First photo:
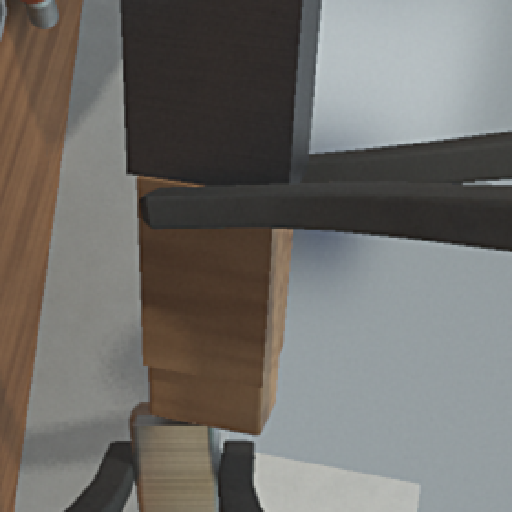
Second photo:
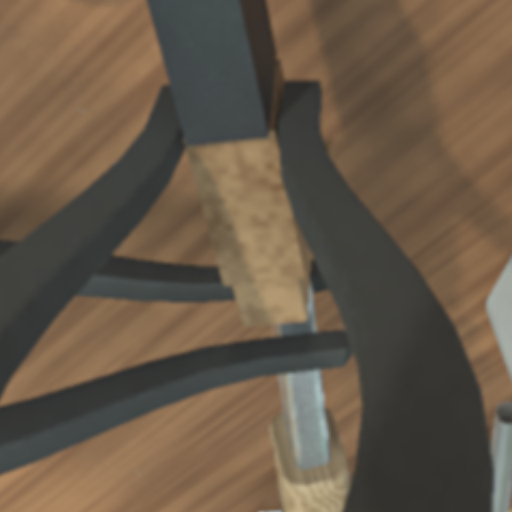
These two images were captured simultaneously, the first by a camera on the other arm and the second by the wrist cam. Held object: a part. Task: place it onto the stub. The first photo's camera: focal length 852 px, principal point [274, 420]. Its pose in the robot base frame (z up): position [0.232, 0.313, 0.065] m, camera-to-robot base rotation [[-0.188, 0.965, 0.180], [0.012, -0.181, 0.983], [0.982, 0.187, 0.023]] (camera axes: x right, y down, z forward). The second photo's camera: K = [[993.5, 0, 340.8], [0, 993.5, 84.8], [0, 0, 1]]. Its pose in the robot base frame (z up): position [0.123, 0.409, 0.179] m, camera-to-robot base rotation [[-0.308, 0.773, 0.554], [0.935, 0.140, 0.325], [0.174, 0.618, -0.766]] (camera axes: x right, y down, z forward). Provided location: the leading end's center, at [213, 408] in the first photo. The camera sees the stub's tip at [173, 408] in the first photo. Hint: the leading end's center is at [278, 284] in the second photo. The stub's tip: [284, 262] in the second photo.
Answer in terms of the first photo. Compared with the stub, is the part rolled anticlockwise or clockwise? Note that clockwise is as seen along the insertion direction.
Clockwise
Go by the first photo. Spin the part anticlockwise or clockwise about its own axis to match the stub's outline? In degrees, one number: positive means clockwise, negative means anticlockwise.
-14
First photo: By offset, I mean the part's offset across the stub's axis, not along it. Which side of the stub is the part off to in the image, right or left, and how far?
Right, 7.2 mm
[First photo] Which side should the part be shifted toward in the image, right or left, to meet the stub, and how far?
Left, 7.2 mm
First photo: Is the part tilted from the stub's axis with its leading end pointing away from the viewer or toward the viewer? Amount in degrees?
Away, 5°
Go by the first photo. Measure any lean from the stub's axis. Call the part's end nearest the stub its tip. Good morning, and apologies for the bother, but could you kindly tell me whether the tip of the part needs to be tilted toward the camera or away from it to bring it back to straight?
Toward
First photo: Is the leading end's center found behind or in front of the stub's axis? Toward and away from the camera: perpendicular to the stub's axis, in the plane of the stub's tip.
In front
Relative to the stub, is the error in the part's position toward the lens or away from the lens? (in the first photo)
Toward the lens
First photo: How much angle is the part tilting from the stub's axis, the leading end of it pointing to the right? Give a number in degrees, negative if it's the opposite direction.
-4
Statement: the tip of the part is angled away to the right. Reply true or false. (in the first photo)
false
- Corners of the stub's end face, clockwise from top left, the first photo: [139, 401], [210, 401], [208, 414], [135, 414]
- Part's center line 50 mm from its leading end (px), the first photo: [220, 126]
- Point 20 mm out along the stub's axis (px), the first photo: [165, 306]
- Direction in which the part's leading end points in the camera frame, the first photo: [-0.06, 0.82, 0.58]
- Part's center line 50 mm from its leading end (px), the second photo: [226, 62]
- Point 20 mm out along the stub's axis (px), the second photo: [274, 177]
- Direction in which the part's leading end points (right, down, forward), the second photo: [0.13, 0.82, 0.55]
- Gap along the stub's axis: 1.3 mm
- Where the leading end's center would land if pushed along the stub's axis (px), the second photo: [279, 289]
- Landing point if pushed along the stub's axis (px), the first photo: [214, 414]
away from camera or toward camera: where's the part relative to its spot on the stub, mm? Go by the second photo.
toward camera, 7.8 mm
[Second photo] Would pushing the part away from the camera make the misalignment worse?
No
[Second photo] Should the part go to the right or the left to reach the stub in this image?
The right
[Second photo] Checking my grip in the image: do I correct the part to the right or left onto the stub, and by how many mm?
Right, 1.8 mm
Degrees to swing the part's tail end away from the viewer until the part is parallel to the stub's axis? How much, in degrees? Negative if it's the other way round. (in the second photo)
5
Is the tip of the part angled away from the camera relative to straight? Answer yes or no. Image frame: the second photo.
yes
